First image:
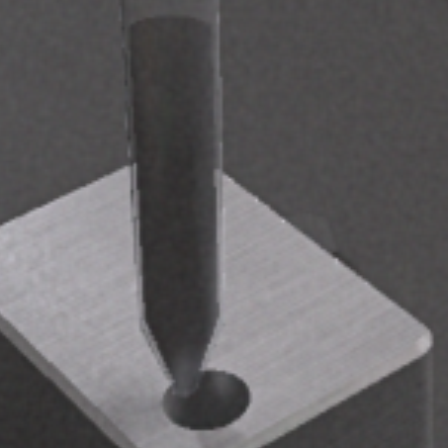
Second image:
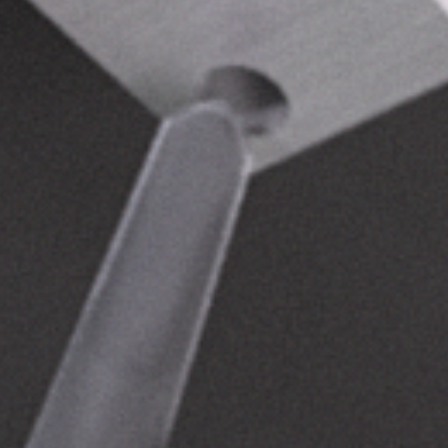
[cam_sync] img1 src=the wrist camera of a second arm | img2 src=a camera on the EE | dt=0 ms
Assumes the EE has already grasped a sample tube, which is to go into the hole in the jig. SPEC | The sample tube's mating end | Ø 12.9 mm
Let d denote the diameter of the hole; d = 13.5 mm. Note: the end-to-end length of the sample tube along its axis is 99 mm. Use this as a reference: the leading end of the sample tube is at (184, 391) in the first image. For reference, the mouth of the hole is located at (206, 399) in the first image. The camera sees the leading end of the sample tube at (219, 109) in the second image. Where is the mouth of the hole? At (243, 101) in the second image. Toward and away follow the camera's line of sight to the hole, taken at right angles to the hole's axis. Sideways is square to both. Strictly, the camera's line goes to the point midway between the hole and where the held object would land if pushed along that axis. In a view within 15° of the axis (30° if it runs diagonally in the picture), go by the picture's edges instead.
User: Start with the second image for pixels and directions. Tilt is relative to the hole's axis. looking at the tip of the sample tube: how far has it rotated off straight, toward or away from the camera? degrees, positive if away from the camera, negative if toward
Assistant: +14°

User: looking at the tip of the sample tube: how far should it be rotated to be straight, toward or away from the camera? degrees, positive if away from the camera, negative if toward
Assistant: -14°
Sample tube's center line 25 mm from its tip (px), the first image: (178, 235)
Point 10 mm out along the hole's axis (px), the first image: (199, 349)
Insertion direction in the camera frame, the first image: [0.05, 0.68, 0.73]
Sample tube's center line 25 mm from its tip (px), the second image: (186, 203)
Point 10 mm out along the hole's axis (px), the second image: (229, 150)
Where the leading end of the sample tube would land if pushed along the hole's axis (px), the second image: (222, 99)
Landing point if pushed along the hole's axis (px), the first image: (186, 401)

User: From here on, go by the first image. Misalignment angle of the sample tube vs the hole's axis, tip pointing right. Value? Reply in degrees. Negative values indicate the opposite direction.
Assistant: -5

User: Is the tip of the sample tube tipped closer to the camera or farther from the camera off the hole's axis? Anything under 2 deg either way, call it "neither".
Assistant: Closer

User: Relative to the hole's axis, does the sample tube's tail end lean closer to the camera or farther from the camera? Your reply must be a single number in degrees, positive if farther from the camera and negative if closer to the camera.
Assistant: 13
